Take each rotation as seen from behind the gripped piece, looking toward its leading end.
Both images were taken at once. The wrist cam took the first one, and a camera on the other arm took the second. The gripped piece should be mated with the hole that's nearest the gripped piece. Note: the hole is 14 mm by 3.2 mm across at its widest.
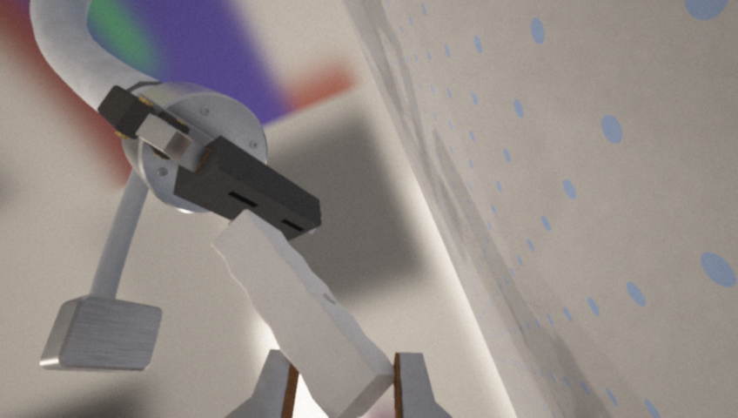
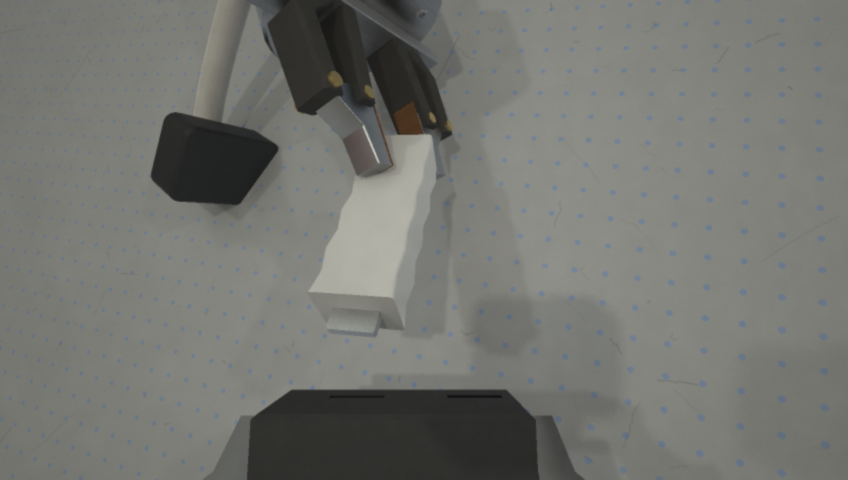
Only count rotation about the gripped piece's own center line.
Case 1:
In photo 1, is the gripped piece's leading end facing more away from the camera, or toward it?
away
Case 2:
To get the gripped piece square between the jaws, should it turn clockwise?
yes
